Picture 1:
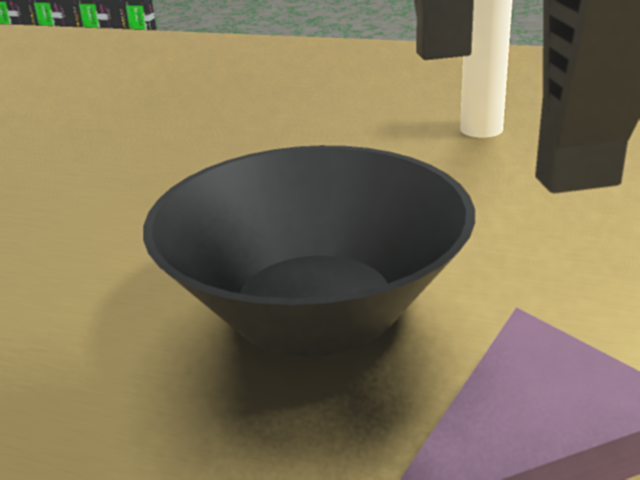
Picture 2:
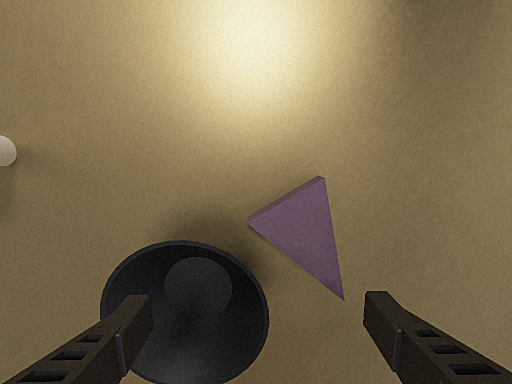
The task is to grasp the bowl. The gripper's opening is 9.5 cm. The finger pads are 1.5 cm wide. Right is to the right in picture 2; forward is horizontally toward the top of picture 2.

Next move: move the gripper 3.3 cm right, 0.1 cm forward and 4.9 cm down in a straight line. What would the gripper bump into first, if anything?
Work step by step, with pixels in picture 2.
Path of the gripper's tip: (258, 310) to (306, 257)
Height above the table: 9.8 cm to 5.0 cm
Nothing is in the way.
Answer: Nothing
